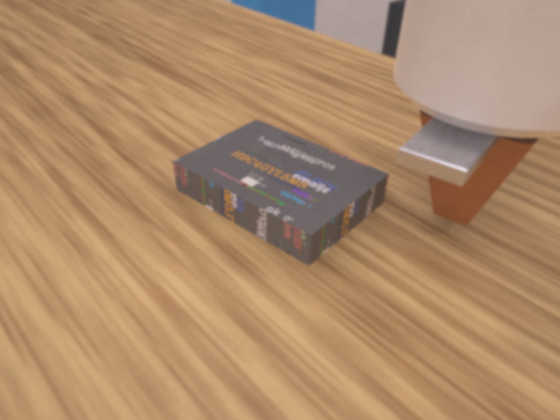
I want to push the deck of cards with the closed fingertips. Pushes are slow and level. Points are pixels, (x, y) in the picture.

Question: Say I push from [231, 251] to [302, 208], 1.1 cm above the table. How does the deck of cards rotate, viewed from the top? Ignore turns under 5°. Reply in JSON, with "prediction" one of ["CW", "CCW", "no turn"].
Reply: {"prediction": "CCW"}

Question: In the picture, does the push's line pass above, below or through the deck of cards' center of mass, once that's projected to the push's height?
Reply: Below it

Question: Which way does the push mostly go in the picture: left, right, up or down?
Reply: right
